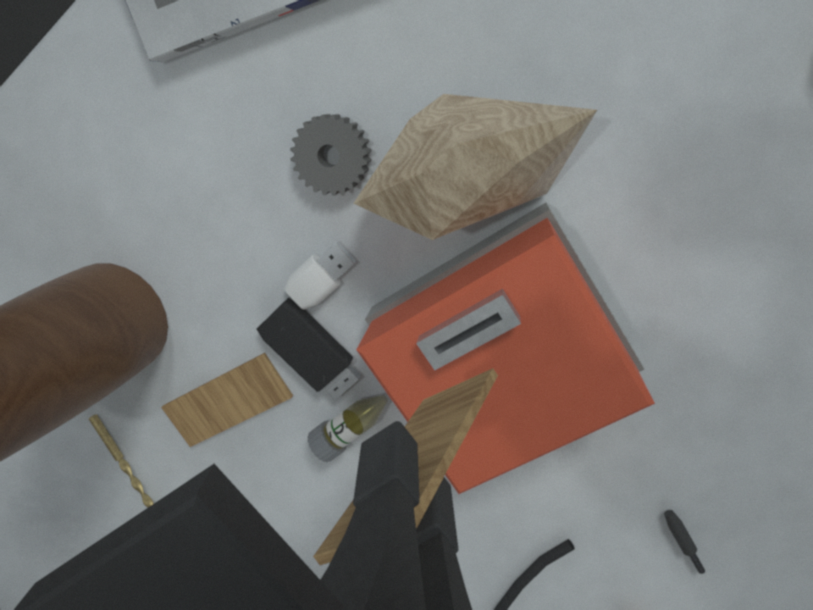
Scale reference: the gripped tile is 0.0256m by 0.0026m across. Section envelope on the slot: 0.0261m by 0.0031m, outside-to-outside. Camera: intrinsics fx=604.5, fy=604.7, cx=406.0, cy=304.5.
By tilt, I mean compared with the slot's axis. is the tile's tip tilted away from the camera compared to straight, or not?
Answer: no

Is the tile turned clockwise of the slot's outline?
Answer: No.

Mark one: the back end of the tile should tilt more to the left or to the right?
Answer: right

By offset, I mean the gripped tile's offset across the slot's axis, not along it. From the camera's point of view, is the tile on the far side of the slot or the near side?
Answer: The far side
